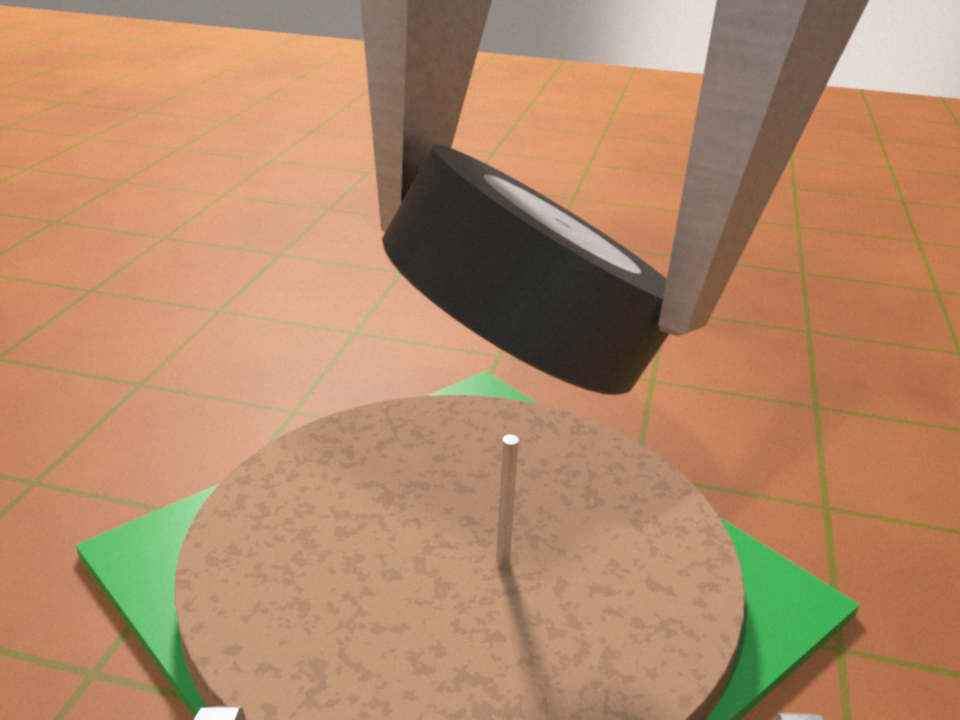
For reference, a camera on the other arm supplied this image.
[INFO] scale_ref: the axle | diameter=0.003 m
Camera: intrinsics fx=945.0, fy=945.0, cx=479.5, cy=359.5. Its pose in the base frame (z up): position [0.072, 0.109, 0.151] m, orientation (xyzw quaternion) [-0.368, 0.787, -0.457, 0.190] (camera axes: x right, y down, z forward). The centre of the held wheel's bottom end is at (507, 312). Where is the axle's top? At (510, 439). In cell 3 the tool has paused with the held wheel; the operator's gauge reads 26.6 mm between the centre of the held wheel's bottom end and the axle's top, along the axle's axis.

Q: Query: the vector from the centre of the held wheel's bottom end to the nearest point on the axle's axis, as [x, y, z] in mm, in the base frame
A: [-3.4, 0.3, 0.0]
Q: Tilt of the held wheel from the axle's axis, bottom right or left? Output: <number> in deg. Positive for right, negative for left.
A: -28
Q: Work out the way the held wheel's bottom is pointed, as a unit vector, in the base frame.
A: [0.17, 0.48, -0.86]
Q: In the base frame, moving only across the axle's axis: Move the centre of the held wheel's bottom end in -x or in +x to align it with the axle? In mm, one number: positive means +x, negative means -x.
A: -3.4
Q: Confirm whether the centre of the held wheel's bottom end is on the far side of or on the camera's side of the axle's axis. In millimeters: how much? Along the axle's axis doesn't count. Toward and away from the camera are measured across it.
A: far side, 2.7 mm
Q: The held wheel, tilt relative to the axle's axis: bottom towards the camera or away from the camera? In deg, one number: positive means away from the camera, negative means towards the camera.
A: -14
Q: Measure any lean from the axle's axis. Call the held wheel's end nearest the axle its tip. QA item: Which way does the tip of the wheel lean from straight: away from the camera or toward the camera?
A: The tip leans 14° toward the camera.
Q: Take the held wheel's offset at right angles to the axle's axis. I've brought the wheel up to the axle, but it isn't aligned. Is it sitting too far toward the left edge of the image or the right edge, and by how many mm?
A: The left edge, 2.2 mm
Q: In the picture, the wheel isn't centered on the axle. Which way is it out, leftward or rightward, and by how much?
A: Leftward, 2.2 mm
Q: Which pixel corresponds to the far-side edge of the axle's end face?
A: (511, 435)
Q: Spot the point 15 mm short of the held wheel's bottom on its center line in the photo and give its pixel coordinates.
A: (550, 243)
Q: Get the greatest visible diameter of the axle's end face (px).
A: 15 px
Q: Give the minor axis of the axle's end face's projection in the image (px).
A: 9 px
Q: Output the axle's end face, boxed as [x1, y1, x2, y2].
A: [503, 435, 518, 444]
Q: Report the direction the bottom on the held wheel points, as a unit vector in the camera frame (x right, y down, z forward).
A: [-0.51, 0.82, 0.27]
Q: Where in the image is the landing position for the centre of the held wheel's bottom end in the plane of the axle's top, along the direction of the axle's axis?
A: (500, 431)
